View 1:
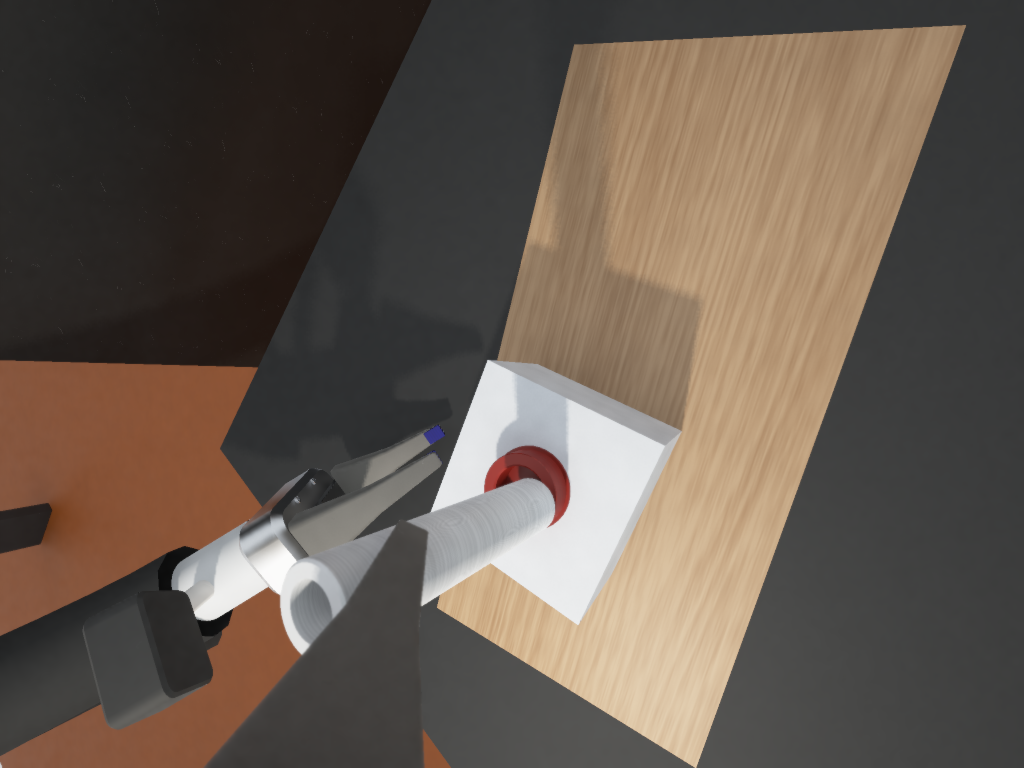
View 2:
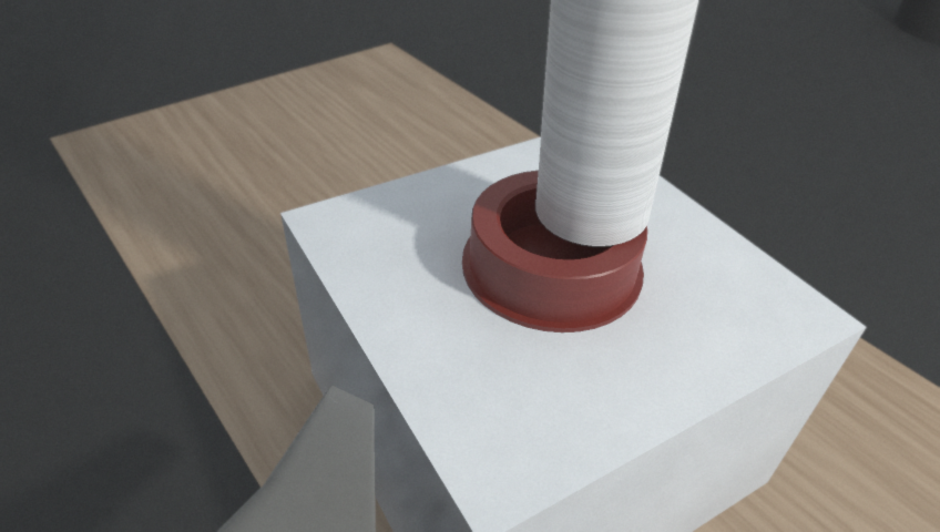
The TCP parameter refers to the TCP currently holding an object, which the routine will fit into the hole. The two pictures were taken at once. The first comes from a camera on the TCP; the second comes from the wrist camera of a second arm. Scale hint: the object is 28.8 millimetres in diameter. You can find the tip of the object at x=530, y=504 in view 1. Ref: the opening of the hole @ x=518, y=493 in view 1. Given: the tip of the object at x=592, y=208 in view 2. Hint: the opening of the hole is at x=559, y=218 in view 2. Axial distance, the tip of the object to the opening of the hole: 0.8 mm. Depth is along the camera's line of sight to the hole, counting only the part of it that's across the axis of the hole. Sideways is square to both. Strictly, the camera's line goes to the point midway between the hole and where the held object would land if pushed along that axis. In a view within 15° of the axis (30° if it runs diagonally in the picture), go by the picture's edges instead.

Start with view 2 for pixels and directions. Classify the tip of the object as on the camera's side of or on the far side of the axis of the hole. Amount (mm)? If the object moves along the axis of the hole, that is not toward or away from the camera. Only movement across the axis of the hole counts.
5.0 mm to the far side
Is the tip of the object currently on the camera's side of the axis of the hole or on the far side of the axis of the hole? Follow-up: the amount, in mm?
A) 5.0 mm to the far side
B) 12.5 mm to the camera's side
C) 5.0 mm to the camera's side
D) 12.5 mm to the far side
A
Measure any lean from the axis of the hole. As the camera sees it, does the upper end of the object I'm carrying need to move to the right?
Yes
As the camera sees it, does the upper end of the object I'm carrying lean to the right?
No
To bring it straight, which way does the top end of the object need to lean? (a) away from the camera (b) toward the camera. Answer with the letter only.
a
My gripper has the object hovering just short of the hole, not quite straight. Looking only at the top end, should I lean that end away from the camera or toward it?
Away from the camera.
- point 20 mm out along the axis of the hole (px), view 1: x=501, y=502
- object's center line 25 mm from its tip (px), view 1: x=507, y=516
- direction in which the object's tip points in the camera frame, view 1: [0.48, 0.00, 0.87]
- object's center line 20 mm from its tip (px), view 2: x=601, y=142
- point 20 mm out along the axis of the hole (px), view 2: x=569, y=150
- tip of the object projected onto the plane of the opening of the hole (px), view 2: x=591, y=211
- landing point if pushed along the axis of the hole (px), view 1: x=531, y=504
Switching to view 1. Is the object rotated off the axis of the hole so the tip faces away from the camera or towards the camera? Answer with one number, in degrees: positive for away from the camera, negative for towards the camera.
-1
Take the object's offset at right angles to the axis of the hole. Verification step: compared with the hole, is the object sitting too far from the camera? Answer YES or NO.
NO
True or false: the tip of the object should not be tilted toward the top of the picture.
False
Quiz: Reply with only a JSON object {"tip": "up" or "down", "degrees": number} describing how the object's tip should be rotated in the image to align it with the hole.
{"tip": "up", "degrees": 2}
